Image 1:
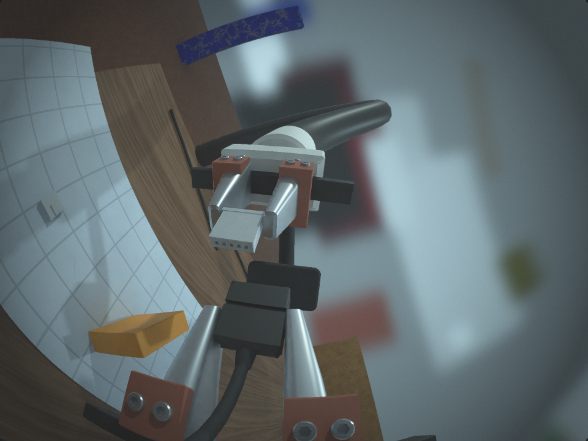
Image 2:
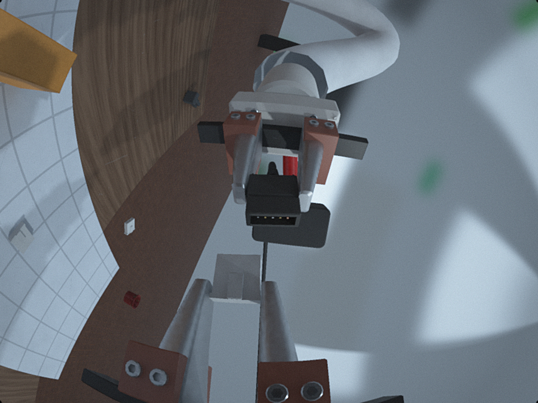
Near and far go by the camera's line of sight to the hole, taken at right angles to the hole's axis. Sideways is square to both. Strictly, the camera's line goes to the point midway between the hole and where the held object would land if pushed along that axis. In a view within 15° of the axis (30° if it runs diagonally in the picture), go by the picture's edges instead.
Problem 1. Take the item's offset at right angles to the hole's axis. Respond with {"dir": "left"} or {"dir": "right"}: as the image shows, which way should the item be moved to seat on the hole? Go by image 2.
{"dir": "right"}
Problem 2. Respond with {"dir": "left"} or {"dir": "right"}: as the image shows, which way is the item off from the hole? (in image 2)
{"dir": "left"}
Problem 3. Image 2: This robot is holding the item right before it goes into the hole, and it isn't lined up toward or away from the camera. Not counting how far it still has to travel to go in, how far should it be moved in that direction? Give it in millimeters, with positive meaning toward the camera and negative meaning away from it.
+12 mm
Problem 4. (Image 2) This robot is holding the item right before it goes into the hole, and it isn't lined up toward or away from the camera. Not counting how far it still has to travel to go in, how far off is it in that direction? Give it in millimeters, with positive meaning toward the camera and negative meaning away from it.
-12 mm
